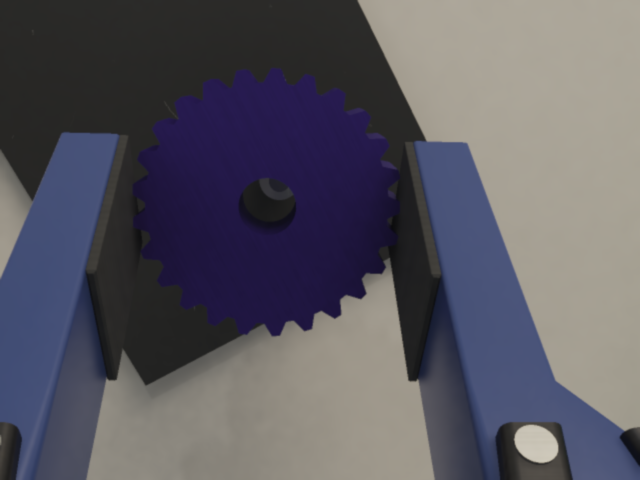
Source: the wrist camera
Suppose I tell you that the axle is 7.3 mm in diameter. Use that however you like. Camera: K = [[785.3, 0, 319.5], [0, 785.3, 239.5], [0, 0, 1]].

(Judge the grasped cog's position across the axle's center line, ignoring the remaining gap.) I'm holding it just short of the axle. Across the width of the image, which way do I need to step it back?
To the right.

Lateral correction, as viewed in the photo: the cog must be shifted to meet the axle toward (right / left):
Right

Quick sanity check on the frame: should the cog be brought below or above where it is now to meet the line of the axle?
Above

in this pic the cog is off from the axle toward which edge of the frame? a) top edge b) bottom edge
b

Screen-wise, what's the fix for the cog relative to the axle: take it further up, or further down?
Take it further up on the screen.

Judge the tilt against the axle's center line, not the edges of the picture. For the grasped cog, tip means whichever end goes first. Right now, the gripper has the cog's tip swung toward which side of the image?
Right

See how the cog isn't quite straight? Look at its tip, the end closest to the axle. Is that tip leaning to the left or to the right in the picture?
Right
